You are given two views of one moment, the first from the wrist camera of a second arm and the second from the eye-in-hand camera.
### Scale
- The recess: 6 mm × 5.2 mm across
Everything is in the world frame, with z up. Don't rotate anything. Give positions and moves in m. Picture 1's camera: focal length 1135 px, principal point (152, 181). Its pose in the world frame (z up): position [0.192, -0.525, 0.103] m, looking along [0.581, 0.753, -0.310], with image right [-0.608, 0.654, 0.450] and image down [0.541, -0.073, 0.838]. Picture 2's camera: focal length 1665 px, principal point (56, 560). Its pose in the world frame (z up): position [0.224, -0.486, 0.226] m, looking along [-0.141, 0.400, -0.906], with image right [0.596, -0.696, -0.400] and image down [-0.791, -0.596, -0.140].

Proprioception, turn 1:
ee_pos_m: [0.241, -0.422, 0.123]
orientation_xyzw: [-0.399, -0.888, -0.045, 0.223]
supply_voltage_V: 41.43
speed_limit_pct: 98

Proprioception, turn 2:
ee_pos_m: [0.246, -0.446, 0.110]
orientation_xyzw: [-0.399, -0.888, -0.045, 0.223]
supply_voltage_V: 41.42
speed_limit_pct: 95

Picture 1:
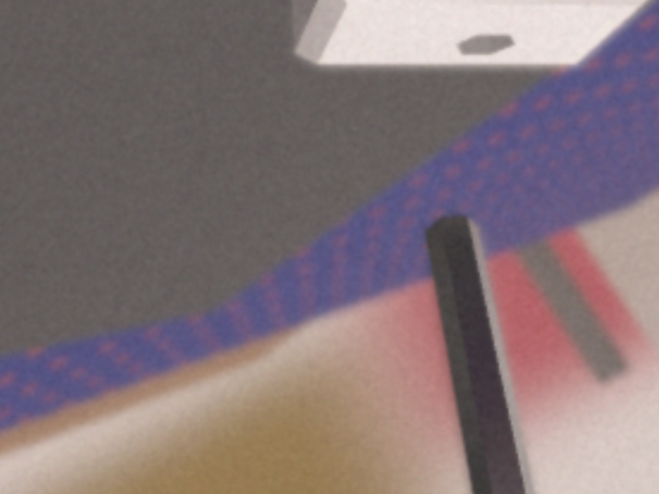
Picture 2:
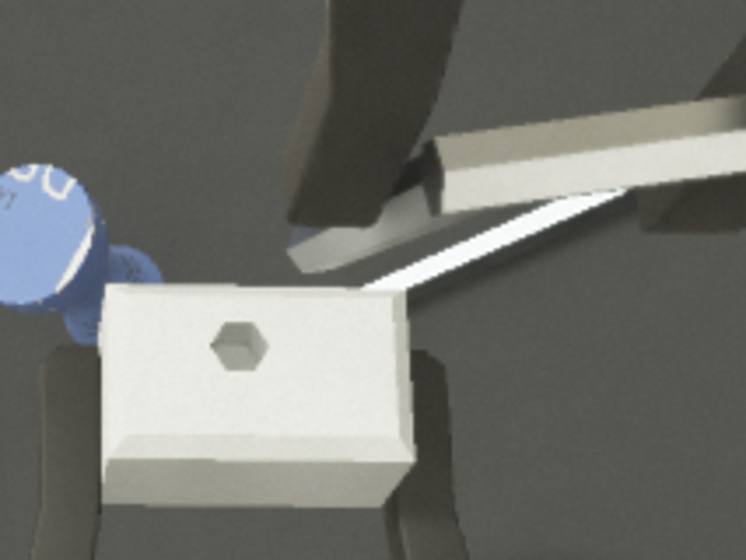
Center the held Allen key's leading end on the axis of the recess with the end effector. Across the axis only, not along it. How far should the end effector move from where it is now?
[-0.004, 0.001, 0.002]

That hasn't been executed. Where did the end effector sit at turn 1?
[0.241, -0.422, 0.123]
